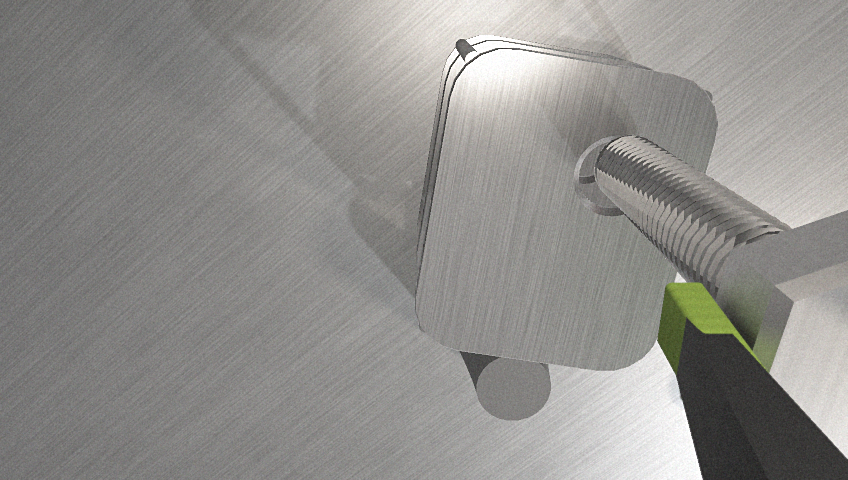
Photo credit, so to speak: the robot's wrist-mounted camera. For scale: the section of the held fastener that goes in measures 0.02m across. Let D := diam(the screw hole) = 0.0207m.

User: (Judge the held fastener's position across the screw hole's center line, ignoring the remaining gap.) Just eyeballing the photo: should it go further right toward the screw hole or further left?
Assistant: It should go further left.
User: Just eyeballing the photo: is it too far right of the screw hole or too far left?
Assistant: It's too far right.
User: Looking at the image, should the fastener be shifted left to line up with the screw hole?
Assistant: Yes
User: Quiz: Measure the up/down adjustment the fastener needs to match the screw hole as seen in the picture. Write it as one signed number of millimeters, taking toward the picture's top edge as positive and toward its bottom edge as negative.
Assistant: -4.1 mm
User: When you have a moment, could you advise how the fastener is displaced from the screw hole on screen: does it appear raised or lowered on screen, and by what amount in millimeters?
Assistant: Raised, 4.1 mm
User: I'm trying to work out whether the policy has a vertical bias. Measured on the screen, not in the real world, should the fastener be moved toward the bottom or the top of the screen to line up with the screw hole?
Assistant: Bottom
